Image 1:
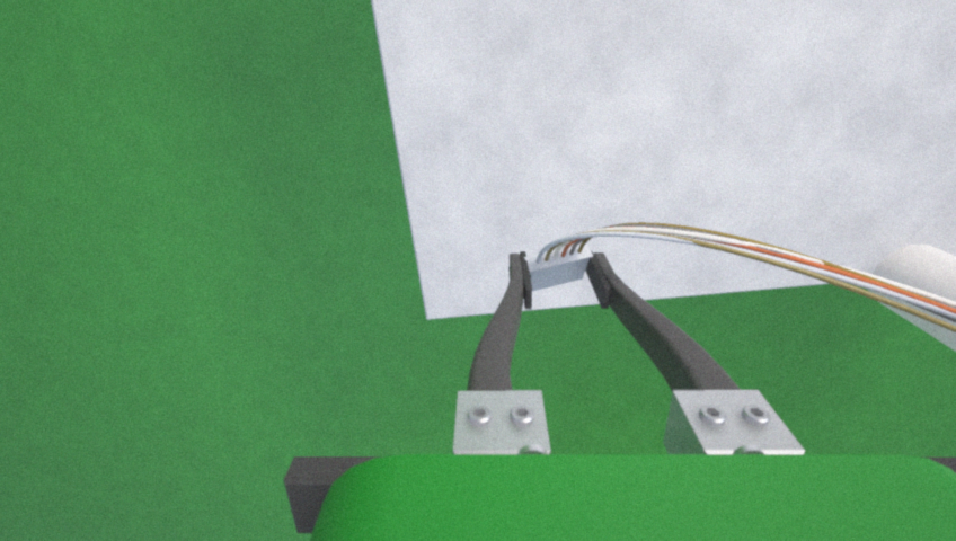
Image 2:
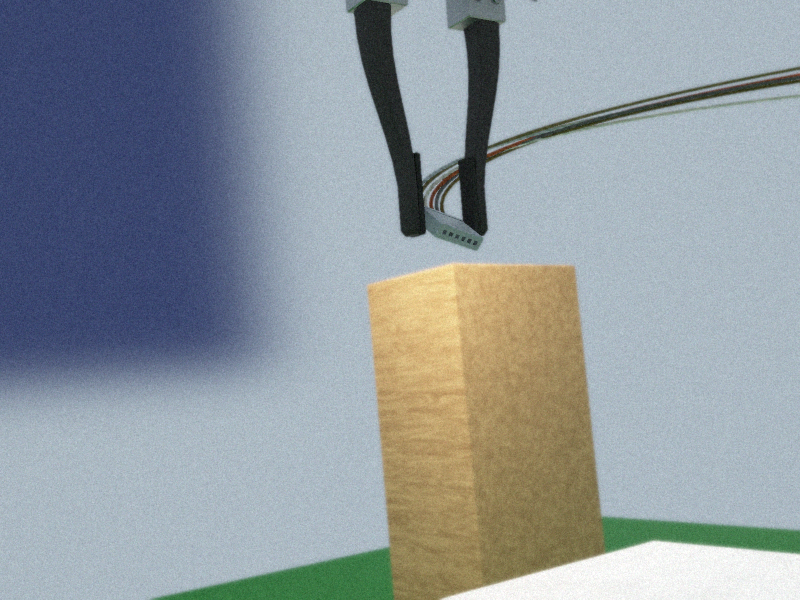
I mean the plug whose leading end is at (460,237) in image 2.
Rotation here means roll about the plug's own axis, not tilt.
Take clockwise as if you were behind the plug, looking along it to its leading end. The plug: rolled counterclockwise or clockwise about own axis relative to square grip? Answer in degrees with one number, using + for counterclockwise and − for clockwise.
15

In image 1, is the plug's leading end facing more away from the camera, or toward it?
Away

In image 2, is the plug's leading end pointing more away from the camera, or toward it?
Toward
